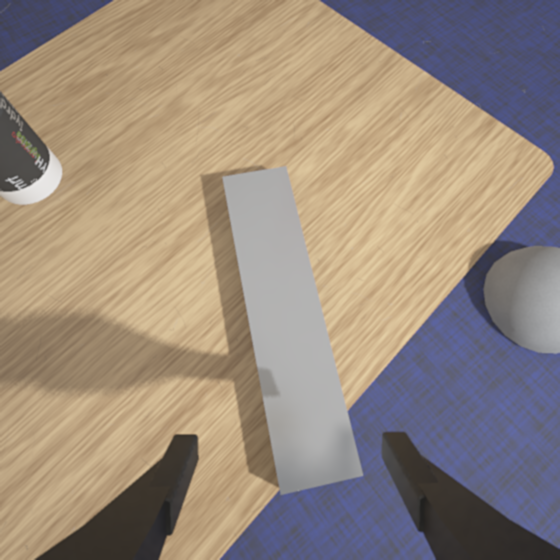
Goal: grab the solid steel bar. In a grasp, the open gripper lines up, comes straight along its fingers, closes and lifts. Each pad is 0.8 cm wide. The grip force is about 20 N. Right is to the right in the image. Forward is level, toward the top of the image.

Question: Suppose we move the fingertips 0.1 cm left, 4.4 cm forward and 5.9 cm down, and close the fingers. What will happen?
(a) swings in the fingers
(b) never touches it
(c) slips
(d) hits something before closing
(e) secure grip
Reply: a

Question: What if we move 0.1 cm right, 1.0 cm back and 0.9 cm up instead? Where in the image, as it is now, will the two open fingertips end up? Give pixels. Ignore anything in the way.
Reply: (195, 481) and (393, 479)

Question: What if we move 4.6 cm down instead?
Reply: (216, 441) and (357, 439)

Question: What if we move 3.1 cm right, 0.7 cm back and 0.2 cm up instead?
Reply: (282, 467) and (470, 465)

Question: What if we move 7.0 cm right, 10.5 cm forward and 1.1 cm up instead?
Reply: (372, 187) and (527, 186)

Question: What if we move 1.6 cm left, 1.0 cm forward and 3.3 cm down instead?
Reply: (177, 419) and (325, 418)

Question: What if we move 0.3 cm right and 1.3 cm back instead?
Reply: (205, 487) and (394, 484)
